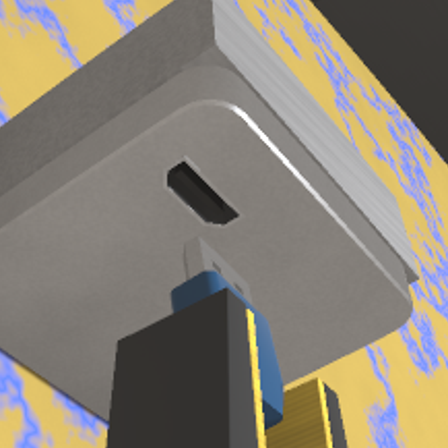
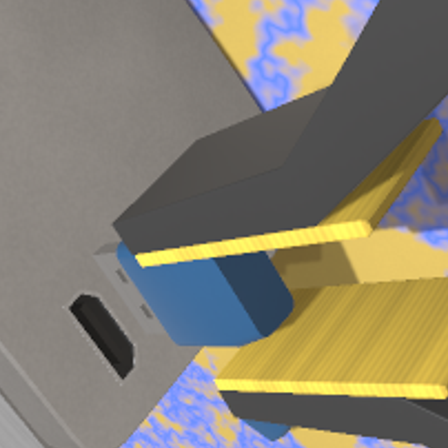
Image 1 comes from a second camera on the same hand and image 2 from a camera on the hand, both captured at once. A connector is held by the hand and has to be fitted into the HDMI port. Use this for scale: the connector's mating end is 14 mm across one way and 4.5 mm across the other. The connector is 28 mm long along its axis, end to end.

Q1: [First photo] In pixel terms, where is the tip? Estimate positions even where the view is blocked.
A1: [212, 266]
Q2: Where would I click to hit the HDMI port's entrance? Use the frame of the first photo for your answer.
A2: [199, 196]
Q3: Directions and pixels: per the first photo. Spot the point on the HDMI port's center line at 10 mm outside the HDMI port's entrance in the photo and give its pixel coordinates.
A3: [201, 239]
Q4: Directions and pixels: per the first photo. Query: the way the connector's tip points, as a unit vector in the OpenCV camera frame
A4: [-0.13, -0.60, 0.79]
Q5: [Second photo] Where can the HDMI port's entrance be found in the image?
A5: [106, 333]
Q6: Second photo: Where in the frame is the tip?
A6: [128, 285]
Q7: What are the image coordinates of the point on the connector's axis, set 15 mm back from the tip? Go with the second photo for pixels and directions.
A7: [189, 280]
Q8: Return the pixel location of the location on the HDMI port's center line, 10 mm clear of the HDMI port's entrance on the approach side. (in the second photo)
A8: [146, 331]
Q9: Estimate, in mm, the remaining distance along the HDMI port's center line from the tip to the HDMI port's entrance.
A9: 9.0 mm
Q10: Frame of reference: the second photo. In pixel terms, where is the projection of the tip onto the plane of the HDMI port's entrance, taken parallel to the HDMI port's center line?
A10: [93, 289]
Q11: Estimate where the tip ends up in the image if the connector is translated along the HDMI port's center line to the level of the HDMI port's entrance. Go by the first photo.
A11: [210, 227]
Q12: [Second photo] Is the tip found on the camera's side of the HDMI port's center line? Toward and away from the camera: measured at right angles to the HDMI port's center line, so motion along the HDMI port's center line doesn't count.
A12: yes
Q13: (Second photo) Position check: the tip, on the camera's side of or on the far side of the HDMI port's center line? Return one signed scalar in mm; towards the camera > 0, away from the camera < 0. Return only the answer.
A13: 1.7
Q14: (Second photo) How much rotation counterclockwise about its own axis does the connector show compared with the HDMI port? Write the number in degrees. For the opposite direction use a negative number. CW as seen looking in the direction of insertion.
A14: -2.6
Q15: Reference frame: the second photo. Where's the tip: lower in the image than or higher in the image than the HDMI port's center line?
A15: higher
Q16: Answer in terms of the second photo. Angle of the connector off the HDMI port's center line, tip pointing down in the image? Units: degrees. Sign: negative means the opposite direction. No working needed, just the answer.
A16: -1.3
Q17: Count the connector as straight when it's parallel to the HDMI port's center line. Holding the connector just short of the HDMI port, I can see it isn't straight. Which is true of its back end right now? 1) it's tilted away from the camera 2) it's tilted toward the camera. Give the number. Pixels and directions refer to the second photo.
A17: 2
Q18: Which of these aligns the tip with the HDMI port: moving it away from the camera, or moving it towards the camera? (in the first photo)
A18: towards
